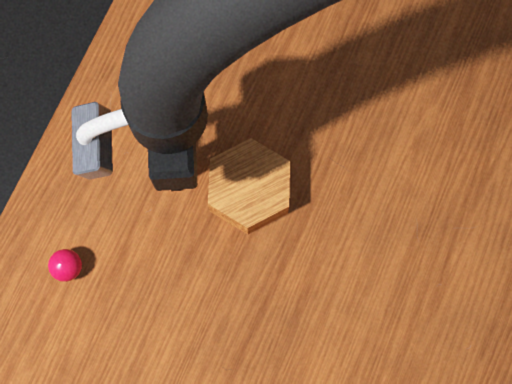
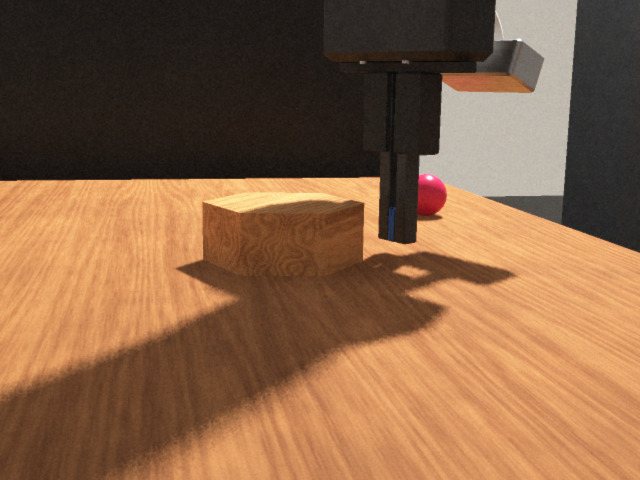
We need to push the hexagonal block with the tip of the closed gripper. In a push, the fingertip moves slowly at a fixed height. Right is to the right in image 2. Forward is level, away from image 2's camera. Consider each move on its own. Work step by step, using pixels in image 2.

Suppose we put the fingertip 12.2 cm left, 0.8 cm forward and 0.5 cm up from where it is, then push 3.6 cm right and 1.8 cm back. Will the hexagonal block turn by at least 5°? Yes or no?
Center of mass: (283, 231)
Path: (188, 226) to (247, 233)
Looking along the push, its line passes 0.1 cm right of the center of mass.
That leaves almost no lever to turn it.
Answer: No

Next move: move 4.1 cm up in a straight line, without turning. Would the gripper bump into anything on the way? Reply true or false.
Path of the gripper's tip: (396, 240) to (399, 169)
Height above the table: 0.8 cm to 5.0 cm
Nothing is in the way.
Answer: false

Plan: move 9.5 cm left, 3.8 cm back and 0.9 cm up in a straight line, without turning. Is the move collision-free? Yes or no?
Path of the gripper's tip: (396, 240) to (226, 234)
Height above the table: 0.8 cm to 1.8 cm
After 2.1 cm, a finger hits the hexagonal block at (346, 198).
Answer: No
